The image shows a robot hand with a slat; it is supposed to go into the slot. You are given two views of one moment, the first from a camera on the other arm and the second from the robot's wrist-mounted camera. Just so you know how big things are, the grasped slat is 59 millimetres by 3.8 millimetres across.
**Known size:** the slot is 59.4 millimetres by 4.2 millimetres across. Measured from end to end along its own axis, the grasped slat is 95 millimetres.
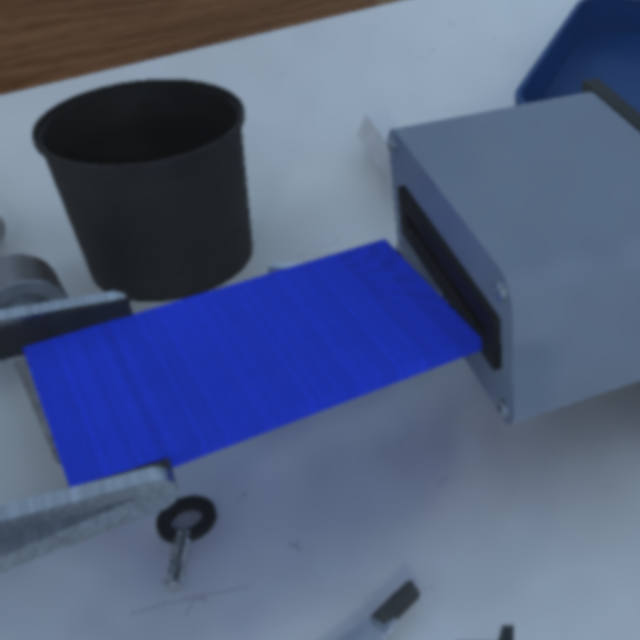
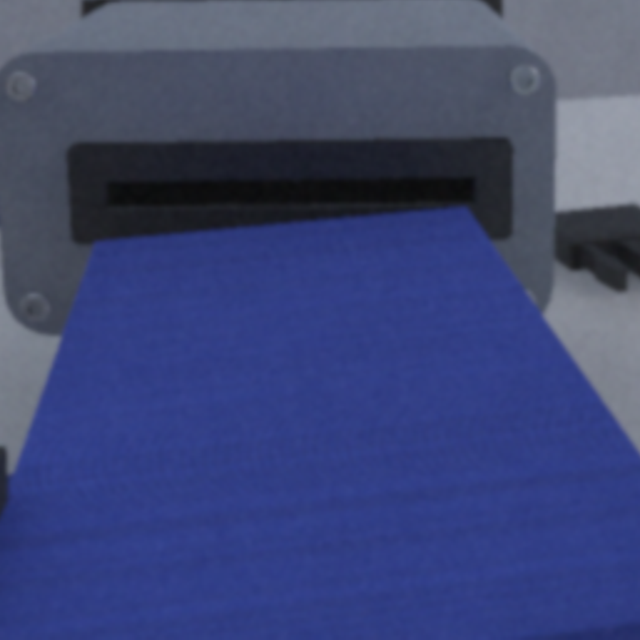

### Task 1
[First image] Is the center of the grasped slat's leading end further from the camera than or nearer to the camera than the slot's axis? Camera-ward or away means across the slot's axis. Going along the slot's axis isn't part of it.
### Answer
further

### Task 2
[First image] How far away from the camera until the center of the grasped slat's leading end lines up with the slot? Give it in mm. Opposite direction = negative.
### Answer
-4.3

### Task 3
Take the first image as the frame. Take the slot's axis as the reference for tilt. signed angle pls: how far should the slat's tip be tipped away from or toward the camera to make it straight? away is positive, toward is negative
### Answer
-5°

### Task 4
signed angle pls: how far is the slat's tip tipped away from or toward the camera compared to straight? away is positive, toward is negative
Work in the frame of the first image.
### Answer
+5°

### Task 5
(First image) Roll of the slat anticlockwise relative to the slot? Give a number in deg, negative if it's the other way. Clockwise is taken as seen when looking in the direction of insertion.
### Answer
+3

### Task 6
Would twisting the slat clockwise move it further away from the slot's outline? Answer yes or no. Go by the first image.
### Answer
No

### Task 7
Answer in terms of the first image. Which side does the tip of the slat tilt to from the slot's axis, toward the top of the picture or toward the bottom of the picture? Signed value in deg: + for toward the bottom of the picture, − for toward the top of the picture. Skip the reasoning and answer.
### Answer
-4

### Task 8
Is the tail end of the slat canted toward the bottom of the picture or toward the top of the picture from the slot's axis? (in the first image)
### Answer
down

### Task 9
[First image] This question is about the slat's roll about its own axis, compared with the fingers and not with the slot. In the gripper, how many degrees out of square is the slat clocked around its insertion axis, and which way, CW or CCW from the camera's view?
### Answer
4° CCW

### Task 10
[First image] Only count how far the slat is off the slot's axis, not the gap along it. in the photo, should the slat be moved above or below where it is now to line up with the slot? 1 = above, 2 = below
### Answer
1

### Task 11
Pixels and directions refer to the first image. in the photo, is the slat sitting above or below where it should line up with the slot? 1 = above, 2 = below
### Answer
2
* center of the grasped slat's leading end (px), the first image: (430, 290)
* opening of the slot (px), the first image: (442, 271)
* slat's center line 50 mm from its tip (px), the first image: (247, 352)
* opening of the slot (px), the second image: (290, 193)
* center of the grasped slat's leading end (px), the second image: (284, 235)
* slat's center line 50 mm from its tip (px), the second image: (307, 383)
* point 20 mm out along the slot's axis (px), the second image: (283, 235)
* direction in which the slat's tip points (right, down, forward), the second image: [-0.10, -0.16, 0.98]
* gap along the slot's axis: 3.3 mm
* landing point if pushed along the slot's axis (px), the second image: (285, 228)
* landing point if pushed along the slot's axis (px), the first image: (441, 287)
